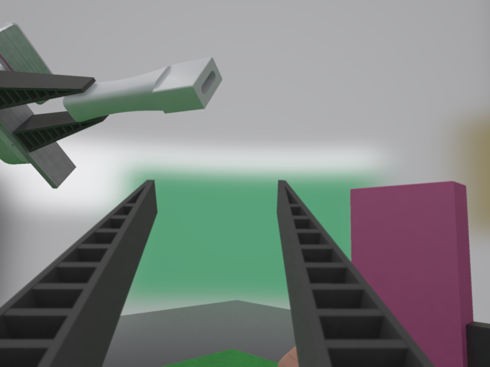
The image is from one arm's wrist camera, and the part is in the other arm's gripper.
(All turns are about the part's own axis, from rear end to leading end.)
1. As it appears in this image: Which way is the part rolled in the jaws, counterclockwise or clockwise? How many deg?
counterclockwise, 3°
